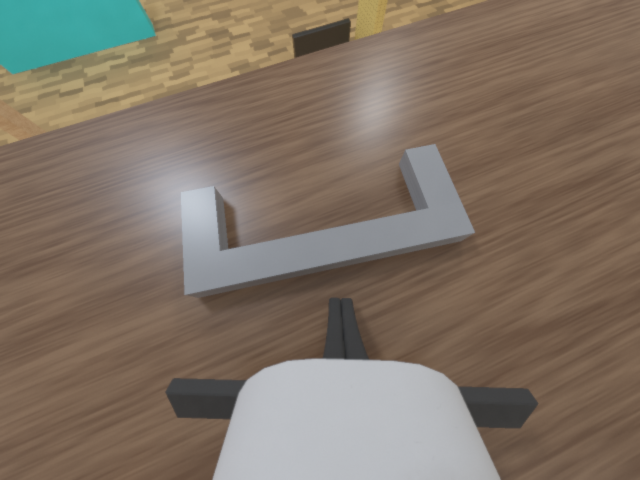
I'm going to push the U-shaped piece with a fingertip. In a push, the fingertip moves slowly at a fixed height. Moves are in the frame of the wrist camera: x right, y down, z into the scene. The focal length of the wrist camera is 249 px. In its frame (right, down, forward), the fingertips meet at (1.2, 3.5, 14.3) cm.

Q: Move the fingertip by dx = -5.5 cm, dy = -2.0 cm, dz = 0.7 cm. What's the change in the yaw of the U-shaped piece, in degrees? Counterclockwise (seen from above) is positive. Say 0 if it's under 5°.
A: -7

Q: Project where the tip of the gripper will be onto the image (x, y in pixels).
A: (248, 266)

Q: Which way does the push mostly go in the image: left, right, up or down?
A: left

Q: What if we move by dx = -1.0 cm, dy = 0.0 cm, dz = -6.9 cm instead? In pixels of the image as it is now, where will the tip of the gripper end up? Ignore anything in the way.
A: (326, 359)

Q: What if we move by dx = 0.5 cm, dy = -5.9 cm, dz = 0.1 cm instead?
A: (348, 199)

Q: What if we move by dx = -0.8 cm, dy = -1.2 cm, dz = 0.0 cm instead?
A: (327, 281)

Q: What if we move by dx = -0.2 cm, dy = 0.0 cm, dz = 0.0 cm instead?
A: (337, 301)
